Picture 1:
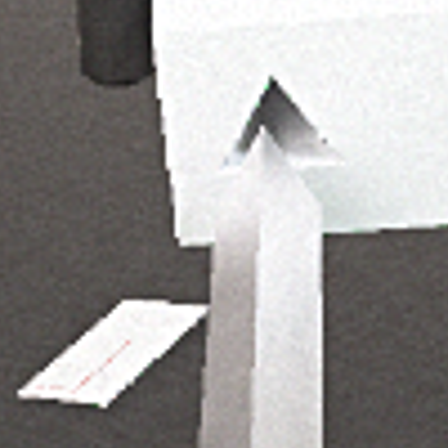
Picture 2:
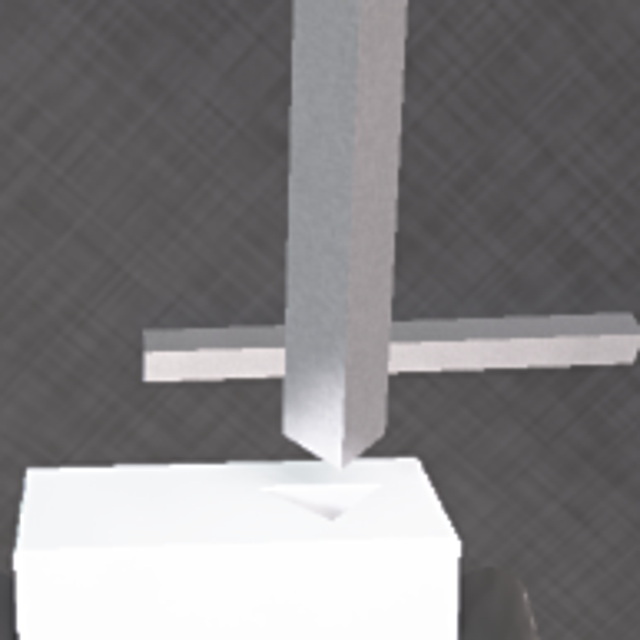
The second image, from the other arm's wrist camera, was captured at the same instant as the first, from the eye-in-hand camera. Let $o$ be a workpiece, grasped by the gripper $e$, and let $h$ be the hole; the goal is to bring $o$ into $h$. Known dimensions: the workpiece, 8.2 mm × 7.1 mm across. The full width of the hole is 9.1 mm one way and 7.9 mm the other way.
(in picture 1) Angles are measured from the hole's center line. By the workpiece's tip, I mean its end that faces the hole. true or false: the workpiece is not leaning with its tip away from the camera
false
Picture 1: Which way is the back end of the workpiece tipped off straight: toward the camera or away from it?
The back end is tipped toward the camera.
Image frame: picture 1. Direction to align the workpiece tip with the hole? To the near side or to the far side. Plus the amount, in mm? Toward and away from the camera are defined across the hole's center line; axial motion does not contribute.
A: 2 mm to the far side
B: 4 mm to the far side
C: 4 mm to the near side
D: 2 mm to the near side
D
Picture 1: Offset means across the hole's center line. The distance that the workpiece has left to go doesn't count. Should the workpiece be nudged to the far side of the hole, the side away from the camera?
No
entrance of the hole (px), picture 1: (278, 137)
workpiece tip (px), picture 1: (266, 181)
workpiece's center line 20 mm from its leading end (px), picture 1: (262, 302)
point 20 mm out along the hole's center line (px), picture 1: (282, 280)
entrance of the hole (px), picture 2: (324, 496)
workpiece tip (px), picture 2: (336, 445)
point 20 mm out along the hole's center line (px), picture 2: (325, 244)
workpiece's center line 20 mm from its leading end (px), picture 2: (345, 197)
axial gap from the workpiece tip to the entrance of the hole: 4 mm
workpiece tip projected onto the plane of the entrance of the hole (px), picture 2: (336, 489)
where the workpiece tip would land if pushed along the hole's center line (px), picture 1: (266, 156)
